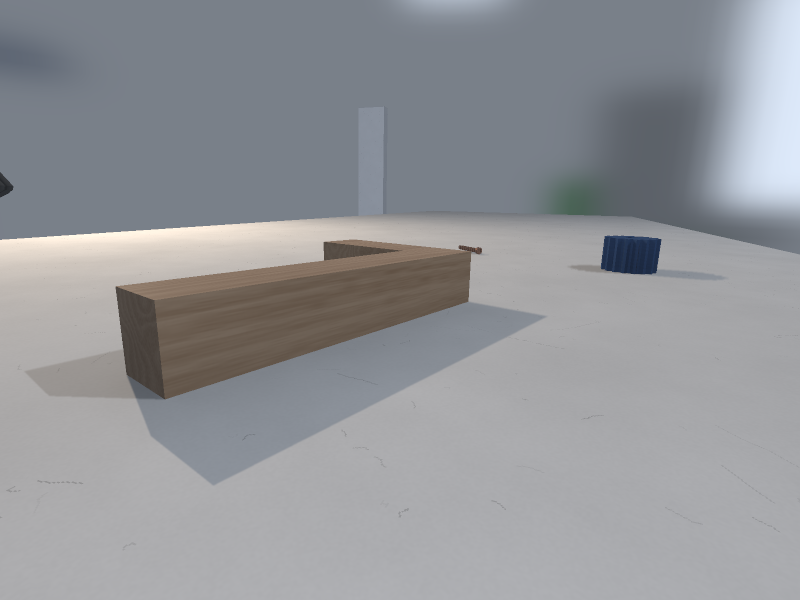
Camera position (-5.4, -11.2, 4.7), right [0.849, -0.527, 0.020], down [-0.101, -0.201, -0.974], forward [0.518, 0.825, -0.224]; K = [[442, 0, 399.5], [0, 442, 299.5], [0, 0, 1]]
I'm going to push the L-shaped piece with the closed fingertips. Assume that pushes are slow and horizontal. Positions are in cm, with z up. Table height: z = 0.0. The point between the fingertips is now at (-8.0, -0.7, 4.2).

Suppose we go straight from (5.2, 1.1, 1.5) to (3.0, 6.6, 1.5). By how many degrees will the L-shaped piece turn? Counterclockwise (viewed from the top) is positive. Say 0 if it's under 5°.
22
